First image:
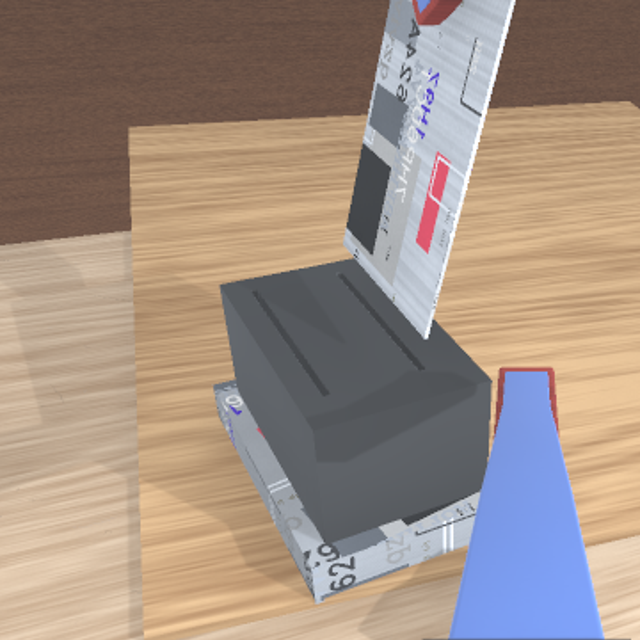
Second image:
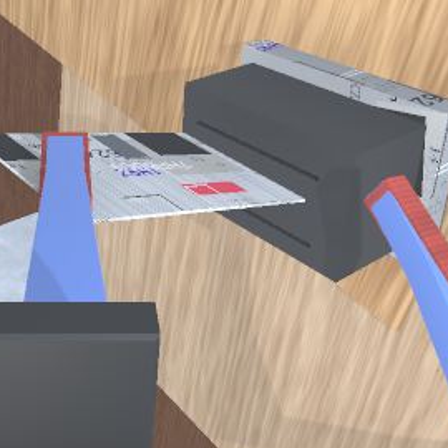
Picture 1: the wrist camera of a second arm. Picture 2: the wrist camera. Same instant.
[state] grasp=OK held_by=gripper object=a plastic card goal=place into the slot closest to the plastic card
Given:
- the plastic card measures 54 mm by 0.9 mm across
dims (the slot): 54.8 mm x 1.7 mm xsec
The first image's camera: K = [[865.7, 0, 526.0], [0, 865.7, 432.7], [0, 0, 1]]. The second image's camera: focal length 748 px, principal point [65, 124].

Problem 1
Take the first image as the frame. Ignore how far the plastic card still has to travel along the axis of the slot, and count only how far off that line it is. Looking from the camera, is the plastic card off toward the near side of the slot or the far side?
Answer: Near side
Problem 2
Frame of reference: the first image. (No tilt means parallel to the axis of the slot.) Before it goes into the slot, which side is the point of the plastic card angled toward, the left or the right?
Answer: It's angled toward the left.
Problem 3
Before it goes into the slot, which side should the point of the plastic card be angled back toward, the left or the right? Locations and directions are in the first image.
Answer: It should be angled back toward the right.
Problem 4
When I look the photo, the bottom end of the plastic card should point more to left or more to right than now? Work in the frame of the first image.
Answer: right
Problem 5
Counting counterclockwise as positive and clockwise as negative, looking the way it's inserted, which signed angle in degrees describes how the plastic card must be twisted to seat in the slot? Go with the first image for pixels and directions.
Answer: 2°
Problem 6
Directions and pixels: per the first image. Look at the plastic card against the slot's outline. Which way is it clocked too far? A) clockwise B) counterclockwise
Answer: A
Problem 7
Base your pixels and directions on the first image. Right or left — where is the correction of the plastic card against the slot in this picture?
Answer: Left
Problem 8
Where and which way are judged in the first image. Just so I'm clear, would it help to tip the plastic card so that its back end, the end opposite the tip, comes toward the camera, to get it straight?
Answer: Yes
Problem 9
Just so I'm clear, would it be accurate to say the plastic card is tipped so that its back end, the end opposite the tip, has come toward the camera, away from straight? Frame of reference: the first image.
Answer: No
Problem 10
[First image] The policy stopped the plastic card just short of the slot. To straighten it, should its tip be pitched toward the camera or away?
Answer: Its tip should be pitched away from the camera.
